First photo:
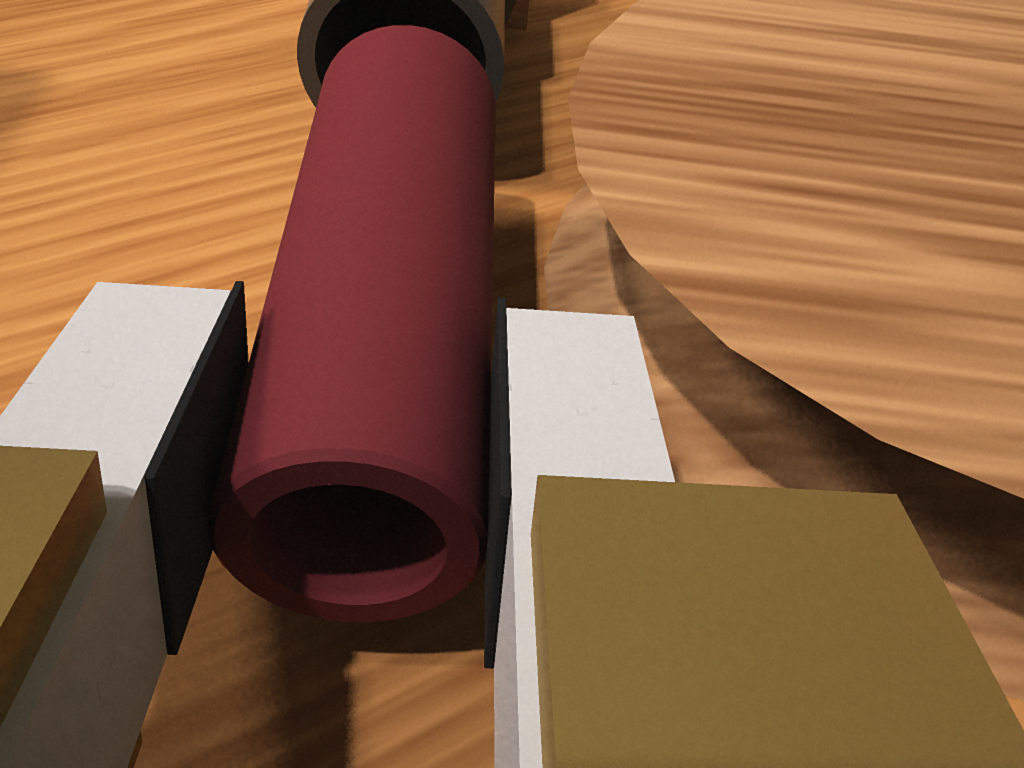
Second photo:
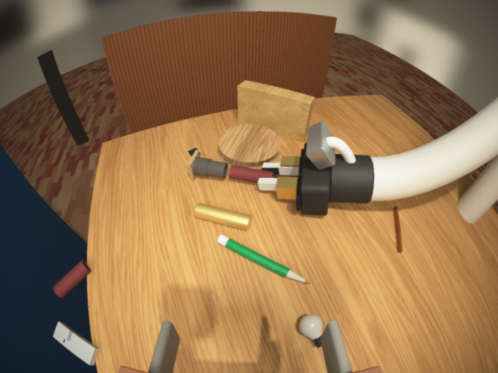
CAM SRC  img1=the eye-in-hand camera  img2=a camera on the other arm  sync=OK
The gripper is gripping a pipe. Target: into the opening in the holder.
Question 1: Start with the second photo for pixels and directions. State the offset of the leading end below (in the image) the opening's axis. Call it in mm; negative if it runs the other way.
-0.2
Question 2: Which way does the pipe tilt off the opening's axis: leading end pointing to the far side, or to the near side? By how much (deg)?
0 degrees
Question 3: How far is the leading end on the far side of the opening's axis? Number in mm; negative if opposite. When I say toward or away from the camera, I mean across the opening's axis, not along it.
2.0
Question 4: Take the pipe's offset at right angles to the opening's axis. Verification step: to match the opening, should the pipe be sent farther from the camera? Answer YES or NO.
NO
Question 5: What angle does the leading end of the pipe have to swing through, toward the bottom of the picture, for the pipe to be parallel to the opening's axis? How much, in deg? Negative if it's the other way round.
0
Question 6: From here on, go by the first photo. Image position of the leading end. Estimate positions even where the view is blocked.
(408, 108)
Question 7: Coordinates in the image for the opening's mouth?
(401, 65)
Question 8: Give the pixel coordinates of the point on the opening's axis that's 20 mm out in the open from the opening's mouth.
(386, 154)
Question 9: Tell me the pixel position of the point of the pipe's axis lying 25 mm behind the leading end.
(391, 234)
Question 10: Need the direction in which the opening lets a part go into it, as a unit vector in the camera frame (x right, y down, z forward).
[0.00, -0.70, 0.72]
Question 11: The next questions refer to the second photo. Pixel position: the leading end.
(230, 171)
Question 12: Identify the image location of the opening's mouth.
(225, 170)
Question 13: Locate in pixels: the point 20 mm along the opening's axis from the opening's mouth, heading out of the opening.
(238, 173)
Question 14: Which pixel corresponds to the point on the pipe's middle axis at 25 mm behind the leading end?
(246, 174)
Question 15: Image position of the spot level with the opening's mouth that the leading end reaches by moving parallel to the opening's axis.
(226, 170)
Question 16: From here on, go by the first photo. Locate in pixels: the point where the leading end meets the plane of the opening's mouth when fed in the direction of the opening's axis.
(413, 76)
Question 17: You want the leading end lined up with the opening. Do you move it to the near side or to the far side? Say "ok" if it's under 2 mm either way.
ok
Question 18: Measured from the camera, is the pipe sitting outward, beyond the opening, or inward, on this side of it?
Outward
